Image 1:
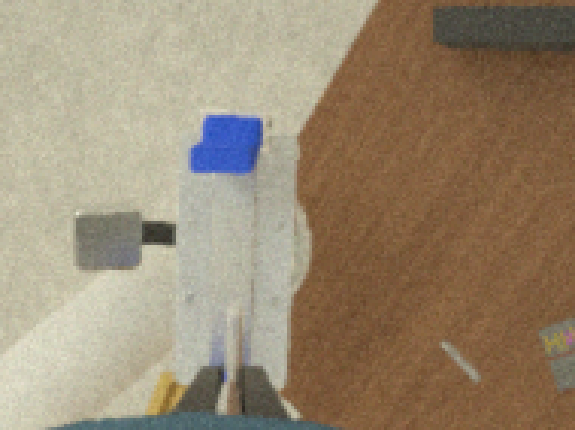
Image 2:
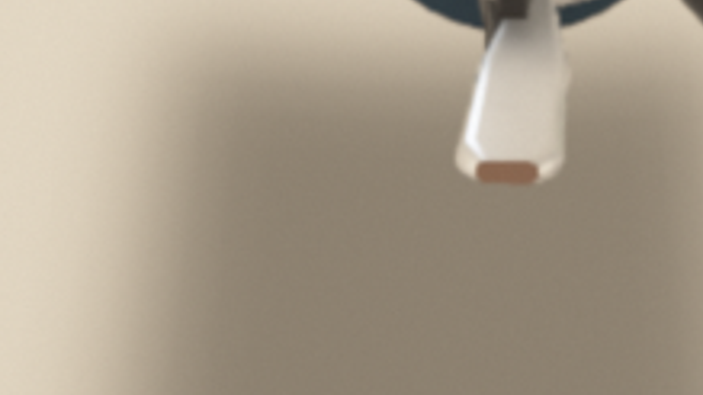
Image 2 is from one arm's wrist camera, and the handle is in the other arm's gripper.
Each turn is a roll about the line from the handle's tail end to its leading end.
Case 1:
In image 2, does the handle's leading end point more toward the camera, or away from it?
Toward
